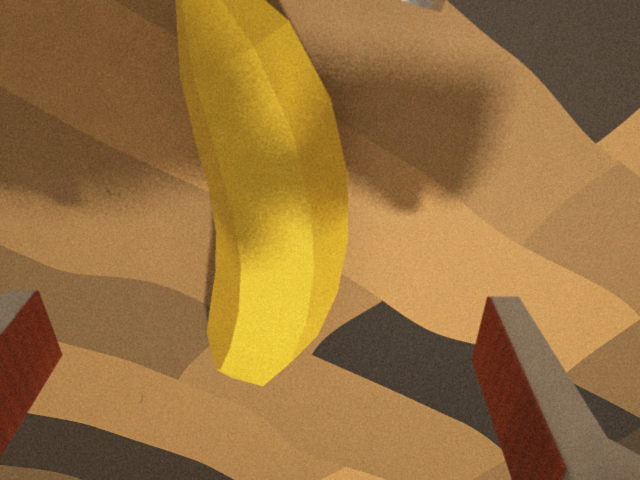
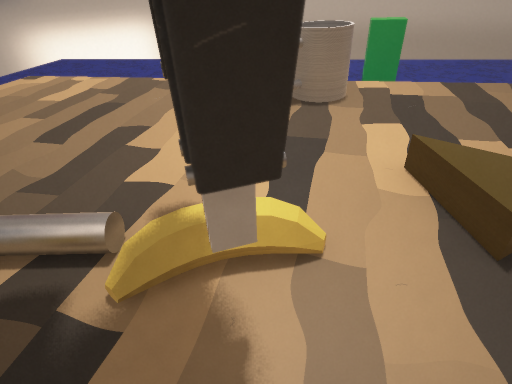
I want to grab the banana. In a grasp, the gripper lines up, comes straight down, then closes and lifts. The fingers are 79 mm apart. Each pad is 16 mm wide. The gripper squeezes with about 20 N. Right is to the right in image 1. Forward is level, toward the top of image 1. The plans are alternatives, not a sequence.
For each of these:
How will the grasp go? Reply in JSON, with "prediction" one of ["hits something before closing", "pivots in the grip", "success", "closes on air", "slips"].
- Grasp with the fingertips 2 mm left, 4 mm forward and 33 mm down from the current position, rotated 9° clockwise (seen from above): {"prediction": "success"}
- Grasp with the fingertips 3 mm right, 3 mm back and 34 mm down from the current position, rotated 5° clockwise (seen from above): {"prediction": "success"}
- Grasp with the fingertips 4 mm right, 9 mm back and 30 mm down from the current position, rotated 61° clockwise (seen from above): {"prediction": "hits something before closing"}
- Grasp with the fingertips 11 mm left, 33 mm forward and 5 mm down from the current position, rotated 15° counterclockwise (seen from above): {"prediction": "closes on air"}
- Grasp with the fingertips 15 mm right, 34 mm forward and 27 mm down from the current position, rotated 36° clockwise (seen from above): {"prediction": "slips"}
